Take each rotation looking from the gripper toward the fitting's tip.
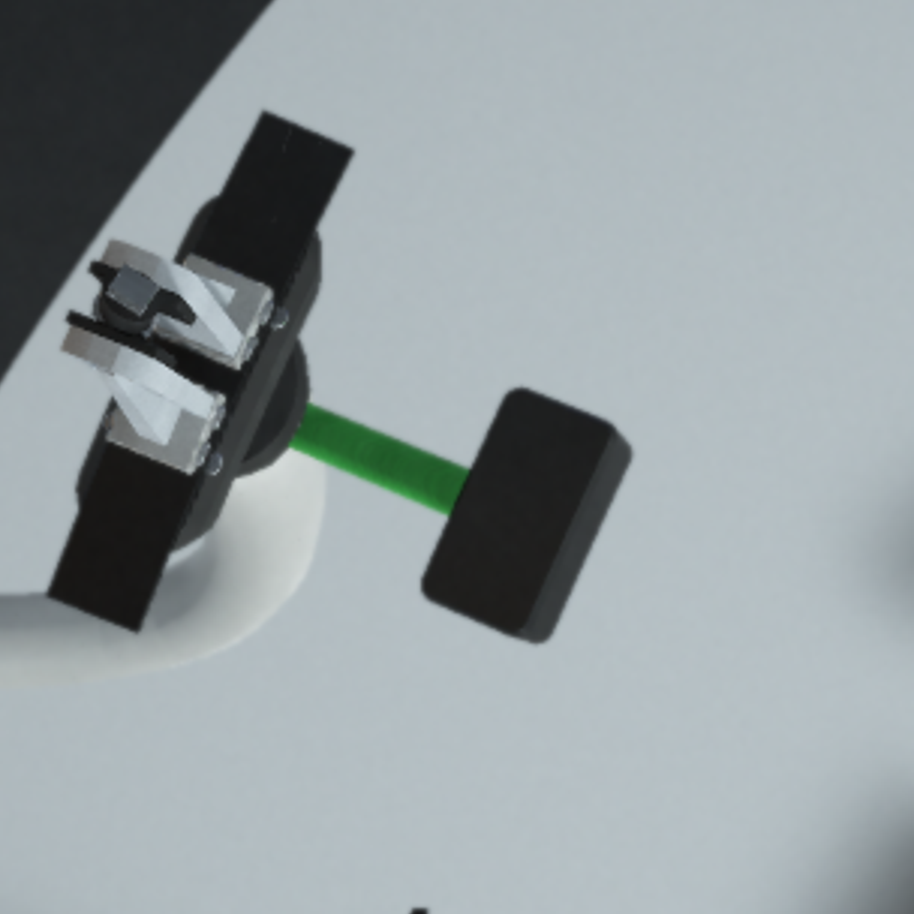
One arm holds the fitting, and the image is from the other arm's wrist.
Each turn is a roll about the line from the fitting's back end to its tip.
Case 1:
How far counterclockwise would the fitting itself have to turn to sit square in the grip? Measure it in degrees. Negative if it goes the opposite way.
-9
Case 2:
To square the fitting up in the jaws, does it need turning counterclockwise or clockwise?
clockwise
